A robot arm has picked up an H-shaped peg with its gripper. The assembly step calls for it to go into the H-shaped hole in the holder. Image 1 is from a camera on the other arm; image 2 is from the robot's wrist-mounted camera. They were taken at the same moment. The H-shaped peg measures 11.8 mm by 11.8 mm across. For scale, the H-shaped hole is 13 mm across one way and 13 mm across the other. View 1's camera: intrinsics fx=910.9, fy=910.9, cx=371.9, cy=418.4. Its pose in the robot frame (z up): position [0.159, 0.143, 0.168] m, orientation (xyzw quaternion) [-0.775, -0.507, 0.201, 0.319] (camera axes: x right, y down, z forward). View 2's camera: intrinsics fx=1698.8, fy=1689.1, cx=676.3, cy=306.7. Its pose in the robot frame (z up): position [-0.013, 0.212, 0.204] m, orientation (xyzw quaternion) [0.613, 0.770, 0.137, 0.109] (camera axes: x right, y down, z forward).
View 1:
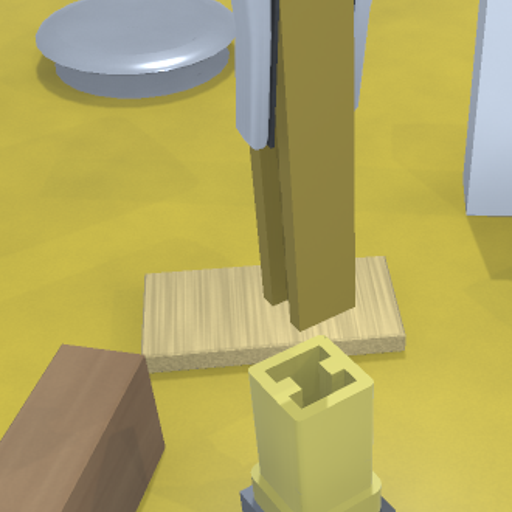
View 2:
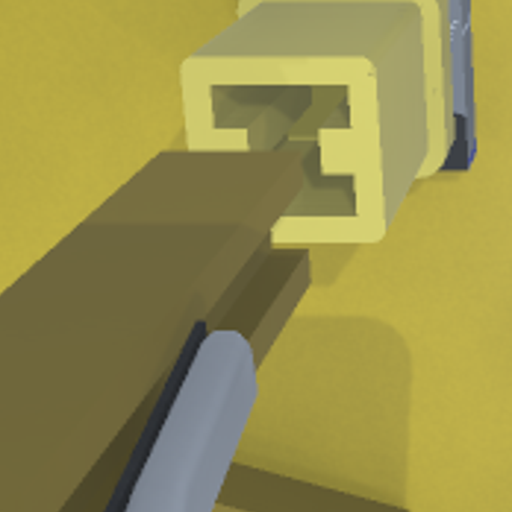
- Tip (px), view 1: (309, 302)
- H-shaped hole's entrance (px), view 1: (310, 375)
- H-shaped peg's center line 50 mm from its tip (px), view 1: (295, 19)
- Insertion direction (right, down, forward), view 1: [-0.01, 0.70, 0.72]
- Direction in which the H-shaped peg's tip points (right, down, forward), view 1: [-0.01, 0.70, 0.72]
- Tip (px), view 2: (237, 217)
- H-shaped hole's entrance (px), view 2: (284, 151)
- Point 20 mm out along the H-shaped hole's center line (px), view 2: (232, 212)
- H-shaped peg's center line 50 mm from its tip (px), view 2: (24, 472)
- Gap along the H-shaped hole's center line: 18.6 mm
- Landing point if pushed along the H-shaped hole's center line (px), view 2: (284, 160)
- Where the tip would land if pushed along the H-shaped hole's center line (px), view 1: (312, 378)
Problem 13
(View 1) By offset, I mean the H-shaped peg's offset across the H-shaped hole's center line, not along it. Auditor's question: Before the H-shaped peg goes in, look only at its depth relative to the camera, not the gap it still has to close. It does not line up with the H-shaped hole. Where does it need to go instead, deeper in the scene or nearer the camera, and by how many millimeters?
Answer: Deeper in the scene, 0.8 mm
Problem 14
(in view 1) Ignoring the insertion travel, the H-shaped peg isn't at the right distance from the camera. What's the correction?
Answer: Move it farther from the camera.
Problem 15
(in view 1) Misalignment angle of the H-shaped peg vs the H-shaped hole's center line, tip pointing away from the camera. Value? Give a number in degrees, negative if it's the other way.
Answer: 0
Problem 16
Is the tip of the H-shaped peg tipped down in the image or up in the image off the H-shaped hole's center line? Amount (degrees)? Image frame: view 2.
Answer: 0°
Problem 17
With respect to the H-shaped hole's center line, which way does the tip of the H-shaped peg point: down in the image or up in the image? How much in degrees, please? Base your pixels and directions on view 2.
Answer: 0°
